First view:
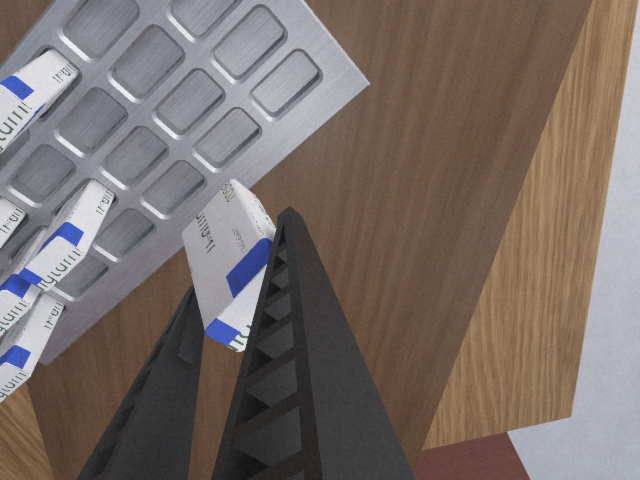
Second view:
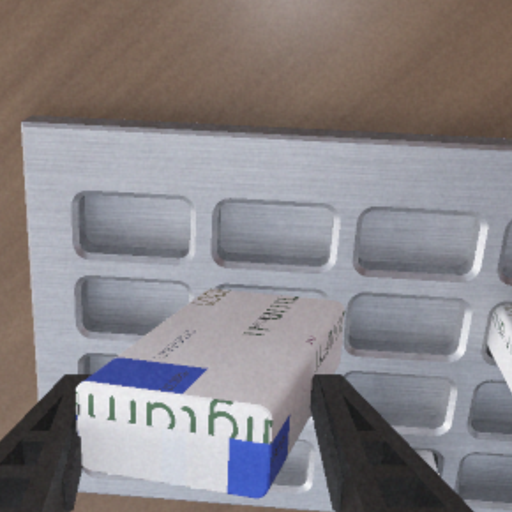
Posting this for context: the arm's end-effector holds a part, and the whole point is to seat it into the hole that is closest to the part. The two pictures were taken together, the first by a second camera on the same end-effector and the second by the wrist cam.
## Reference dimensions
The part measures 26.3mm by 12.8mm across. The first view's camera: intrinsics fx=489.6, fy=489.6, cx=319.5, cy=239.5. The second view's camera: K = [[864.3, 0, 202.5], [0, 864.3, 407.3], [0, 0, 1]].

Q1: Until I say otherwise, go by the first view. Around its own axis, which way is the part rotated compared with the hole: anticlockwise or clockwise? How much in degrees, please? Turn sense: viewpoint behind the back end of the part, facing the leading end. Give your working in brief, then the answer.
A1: Across its leading end, its midline runs from (194, 244) to (246, 188)
Matched to the hole, that would run from (193, 244) to (247, 188)
So it's rolled about 2° anticlockwise
=> 2° anticlockwise

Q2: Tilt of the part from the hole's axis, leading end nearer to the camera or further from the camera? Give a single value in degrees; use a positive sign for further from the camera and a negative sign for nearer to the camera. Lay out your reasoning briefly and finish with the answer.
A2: Leading end at (220, 216)
50 mm back along its center line: (253, 298)
If it were straight, that would be at (209, 317)
The difference has a component of 18.4 px nearer to the camera
At about 3.03 px/mm, that's 18.4 / 3.03 = 6.1 mm
Its back end leans asin(6.1 / 50) = 7° that way, so its leading end points further from the camera
=> 7

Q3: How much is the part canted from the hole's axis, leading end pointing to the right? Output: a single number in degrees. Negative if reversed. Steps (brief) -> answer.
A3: Leading end at (220, 216)
50 mm back along its center line: (253, 298)
If it were straight, that would be at (209, 317)
The difference has a component of 41.2 px to the right
At about 4.01 px/mm, that's 41.2 / 4.01 = 10.3 mm
Its back end leans asin(10.3 / 50) = 12° that way, so its leading end points to the left
=> -12

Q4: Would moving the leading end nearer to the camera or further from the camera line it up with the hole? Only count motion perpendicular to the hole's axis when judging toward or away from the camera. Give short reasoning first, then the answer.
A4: The first view: leading end at (220, 216), hole at (226, 141)
The second view: leading end at (271, 328), hole at (274, 236)
Let g be the gap along the axis, d the offset away from the first view's camera, and s the offset to the right in the first view
s ≈ 0.4 mm
In the first view it looks 25.2 mm out along the axis: 0.38 g + 0.93 d = 25.2
In the second view it looks 16.4 mm out along the axis: 0.27 g - 0.6 d - 0.75 s = 16.4
Solving: g = 64.0 mm, d = 1.0 mm
=> nearer
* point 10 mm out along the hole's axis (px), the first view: (226, 150)
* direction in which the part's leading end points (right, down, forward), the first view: [-0.34, -0.45, 0.83]
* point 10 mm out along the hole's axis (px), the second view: (273, 248)
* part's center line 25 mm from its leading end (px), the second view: (233, 370)
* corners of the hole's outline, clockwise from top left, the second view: (218, 203), (335, 209), (329, 269), (216, 262)
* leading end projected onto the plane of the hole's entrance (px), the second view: (277, 232)
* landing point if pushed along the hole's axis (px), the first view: (227, 143)

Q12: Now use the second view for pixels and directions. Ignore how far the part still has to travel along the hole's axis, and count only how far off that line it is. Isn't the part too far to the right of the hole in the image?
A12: Yes
